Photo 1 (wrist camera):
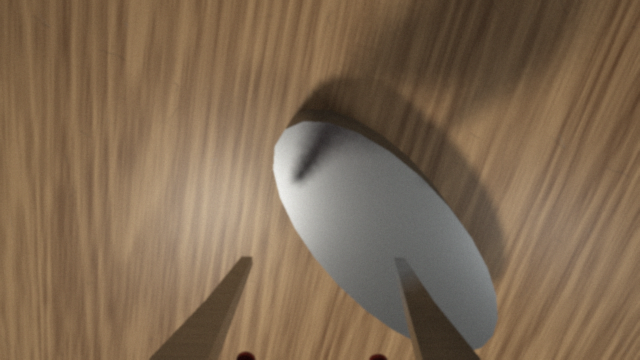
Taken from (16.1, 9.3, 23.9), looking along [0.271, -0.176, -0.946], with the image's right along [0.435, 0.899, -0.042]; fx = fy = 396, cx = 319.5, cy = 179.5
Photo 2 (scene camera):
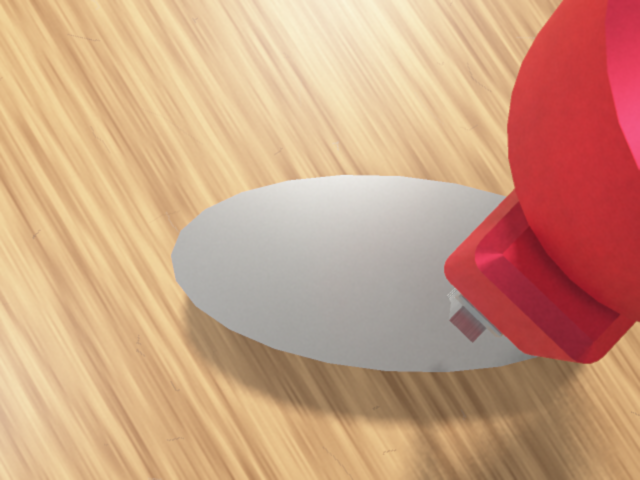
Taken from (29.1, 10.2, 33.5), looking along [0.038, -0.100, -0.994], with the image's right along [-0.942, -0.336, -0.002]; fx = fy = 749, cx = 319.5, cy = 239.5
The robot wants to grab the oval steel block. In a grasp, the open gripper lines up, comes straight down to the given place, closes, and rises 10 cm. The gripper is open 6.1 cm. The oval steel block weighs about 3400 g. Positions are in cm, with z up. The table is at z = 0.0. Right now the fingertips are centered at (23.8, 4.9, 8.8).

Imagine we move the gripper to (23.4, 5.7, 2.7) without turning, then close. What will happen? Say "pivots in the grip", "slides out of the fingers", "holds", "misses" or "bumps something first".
bumps something first
